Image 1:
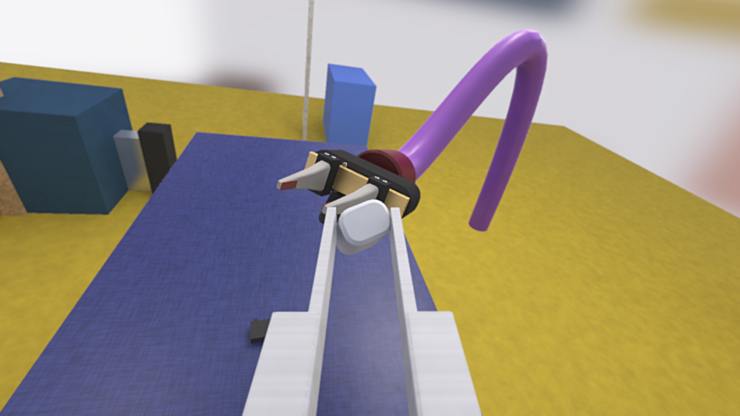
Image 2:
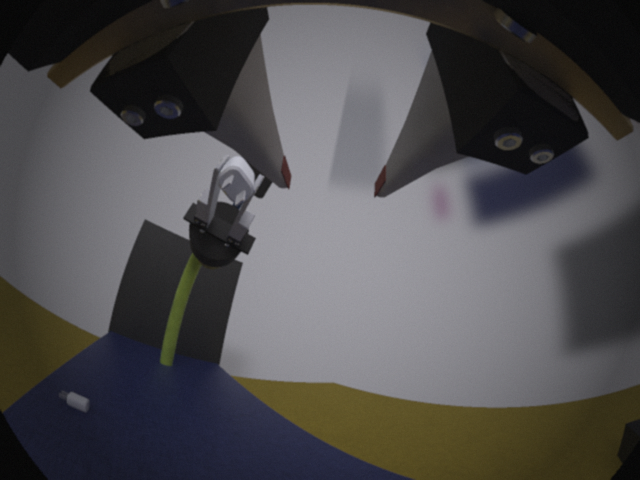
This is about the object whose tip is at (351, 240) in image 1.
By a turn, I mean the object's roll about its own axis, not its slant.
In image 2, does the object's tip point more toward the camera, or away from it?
Toward
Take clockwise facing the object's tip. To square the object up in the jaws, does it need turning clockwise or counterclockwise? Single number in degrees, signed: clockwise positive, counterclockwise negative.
-25
